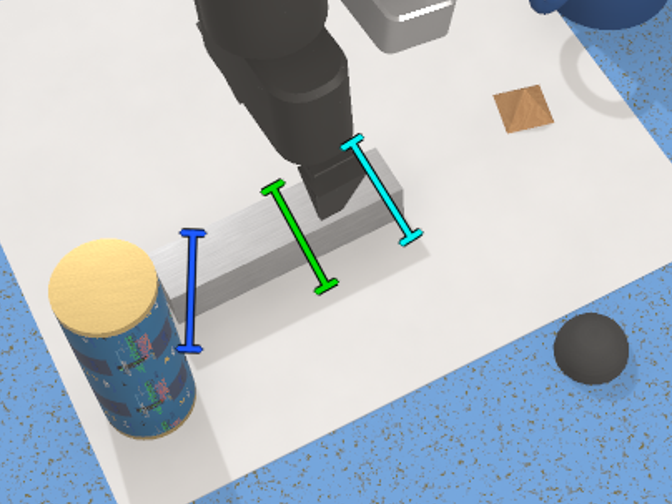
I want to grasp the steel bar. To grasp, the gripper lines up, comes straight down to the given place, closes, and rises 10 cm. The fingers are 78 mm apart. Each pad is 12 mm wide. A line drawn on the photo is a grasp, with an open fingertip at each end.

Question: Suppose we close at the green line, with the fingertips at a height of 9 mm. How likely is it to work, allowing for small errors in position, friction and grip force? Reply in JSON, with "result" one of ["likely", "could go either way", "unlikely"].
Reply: {"result": "likely"}
